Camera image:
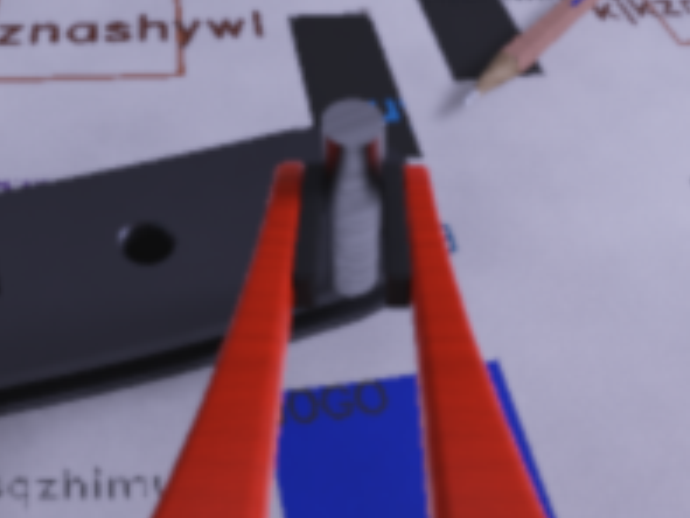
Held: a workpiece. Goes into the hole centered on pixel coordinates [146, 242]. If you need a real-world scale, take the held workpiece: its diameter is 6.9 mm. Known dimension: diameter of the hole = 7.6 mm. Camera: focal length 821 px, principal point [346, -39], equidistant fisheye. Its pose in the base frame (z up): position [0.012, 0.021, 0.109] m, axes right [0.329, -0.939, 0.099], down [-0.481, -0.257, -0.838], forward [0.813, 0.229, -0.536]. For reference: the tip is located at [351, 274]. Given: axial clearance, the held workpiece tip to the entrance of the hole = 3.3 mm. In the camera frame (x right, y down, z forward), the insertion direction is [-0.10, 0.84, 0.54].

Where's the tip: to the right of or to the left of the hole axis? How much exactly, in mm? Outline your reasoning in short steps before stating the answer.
Tip at [351, 274], hole at [146, 242]
Gap along the axis ≈ 3.3 mm
Pushed straight in, it lands at [349, 287]
Its miss has a component of 204.1 px to the right
Scale that way ≈ 6.99 px/mm
Offset = 204.1 / 6.99 = 29.2 mm
Answer: right, 29.2 mm

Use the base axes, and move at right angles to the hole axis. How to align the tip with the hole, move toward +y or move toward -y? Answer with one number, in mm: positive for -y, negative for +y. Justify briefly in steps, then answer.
Move to the right ≈ -29.2 mm, along [0.39, -0.92, 0.00]
Move away from the viewer ≈ 7.0 mm, along [0.92, 0.39, 0.00]
y: -29.2 × -0.92 + 7.0 × 0.39 = 29.6 mm
Answer: -29.6

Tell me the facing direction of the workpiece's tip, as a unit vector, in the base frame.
[0.10, -0.07, -0.99]

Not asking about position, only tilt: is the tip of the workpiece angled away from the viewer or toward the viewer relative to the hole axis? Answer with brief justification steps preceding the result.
Tip at [351, 274]
30 mm back along its center line: [353, 133]
If it were straight, that would be at [378, 121]
The difference has a component of 11.2 px toward the viewer
At about 6.21 px/mm, that's 11.2 / 6.21 = 1.8 mm
Its upper end leans asin(1.8 / 30) = 3° that way, so its tip points away from the viewer
Answer: away

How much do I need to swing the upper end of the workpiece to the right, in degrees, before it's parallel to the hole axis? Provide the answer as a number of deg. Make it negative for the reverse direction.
6

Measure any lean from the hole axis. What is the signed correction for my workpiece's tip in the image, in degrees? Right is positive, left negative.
-6°

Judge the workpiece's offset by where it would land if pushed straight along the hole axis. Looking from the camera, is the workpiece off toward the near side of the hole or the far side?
Near side

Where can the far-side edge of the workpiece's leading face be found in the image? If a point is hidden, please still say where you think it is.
[349, 253]

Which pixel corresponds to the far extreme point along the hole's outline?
[149, 222]

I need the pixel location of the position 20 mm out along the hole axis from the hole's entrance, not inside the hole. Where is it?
[136, 148]

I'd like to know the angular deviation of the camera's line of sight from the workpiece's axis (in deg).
32°

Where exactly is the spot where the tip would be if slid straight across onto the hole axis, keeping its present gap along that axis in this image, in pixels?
[145, 228]
